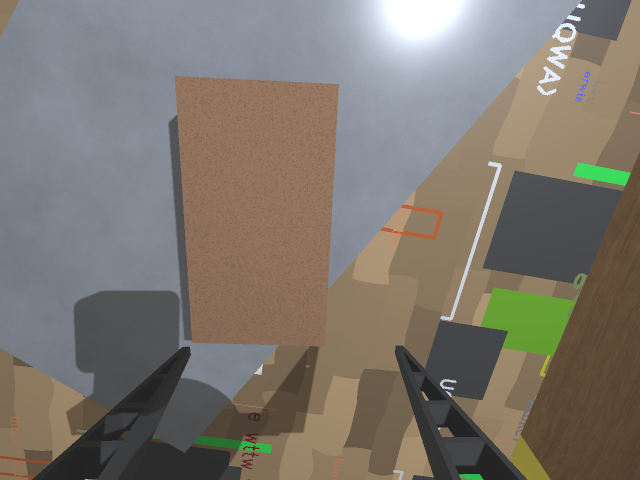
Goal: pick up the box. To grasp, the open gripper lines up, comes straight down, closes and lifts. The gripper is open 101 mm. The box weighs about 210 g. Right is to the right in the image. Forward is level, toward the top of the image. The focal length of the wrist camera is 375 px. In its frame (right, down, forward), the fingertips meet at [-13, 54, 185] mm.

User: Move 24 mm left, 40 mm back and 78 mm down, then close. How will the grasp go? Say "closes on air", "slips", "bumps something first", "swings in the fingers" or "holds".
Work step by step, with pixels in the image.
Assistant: Open fingertips: [195, 336] and [336, 335]
Their height above the table: 36 mm
Way in: clear.
Between the pads: nothing. They close 5 mm to the side of it.
Answer: closes on air
